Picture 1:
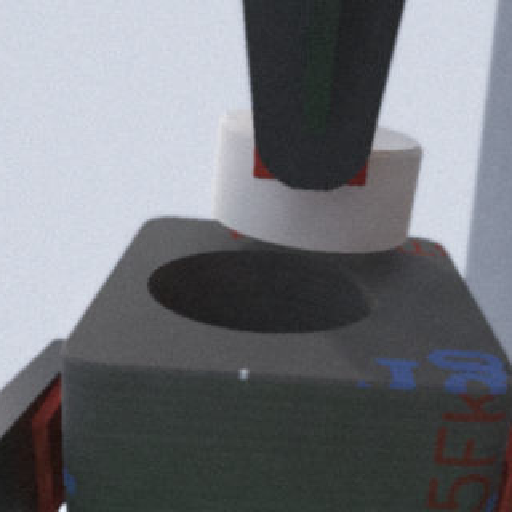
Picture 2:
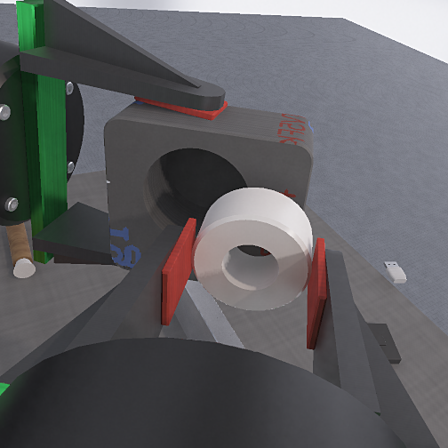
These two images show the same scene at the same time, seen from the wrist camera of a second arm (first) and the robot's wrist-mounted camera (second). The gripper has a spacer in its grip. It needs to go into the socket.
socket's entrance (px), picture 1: [265, 286]
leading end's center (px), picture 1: [310, 219]
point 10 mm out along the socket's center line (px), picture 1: [270, 222]
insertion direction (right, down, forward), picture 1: [-0.11, 0.93, 0.36]
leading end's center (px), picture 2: [257, 235]
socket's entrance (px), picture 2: [196, 199]
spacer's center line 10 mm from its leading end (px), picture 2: [253, 255]
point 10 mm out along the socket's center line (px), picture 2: [188, 215]
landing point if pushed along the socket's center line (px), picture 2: [258, 227]
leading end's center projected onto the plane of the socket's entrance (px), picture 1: [308, 247]

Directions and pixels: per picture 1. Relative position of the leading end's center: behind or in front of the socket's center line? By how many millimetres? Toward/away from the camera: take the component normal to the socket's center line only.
behind, 20.7 mm

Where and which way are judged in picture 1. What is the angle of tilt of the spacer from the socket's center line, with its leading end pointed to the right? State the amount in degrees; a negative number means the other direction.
-3

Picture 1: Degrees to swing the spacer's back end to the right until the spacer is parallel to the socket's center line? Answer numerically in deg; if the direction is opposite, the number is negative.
-3

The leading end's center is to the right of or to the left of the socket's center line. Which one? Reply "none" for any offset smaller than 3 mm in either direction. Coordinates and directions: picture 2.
right

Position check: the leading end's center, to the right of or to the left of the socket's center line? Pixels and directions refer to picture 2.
right
